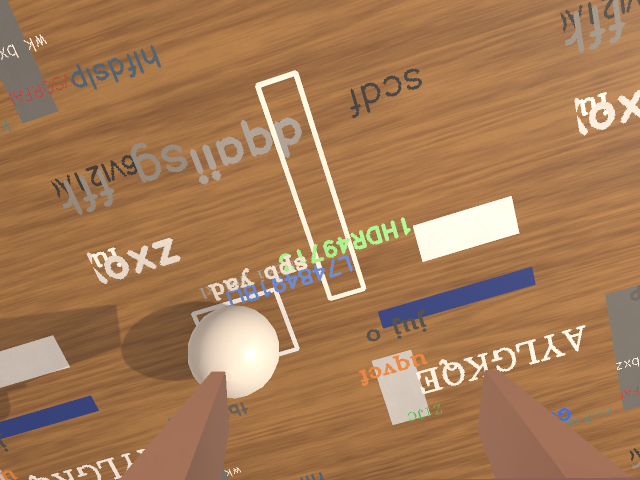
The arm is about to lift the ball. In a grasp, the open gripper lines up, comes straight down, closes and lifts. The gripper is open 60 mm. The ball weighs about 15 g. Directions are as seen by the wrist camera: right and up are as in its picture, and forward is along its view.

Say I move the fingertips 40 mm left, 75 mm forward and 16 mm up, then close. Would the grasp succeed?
No

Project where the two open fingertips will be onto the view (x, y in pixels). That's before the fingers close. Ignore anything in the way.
(156, 297) and (314, 297)

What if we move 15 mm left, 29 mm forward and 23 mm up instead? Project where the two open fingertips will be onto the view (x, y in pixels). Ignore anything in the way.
(194, 292) and (400, 291)

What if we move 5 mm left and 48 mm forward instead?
(238, 356) and (420, 355)

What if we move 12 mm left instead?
(177, 401) and (431, 399)

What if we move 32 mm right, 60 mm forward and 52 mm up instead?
(347, 200) and (518, 200)

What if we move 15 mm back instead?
(214, 423) and (503, 422)

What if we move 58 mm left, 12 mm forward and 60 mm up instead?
(11, 153) and (242, 153)

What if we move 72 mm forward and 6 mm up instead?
(261, 324) and (421, 324)
